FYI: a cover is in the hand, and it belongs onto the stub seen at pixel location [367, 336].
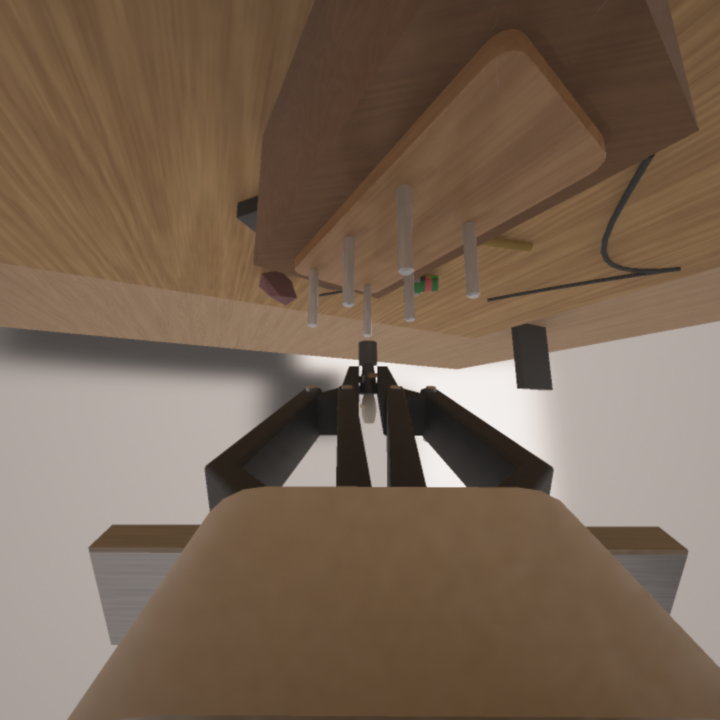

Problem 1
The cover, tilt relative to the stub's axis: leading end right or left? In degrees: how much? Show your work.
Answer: Leading end at (367, 342)
30 mm back along its center line: (368, 393)
If it were straight, that would be at (367, 393)
The difference has a component of 0.9 px right
At about 1.75 px/mm, that's 0.9 / 1.75 = 0.5 mm
Its tail end leans asin(0.5 / 30) = 1° that way, so its leading end points left
Answer: Left, 1°
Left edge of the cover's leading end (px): (358, 342)
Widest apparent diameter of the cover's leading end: 19 px
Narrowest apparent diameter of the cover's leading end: 5 px
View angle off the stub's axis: 75°
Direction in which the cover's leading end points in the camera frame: [-0.01, -0.98, 0.20]
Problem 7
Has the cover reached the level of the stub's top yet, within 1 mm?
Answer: No
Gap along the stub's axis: 11.5 mm
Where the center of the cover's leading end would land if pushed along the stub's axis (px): (367, 323)
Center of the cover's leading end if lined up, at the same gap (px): (367, 352)
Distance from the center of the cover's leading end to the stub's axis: 28.5 mm
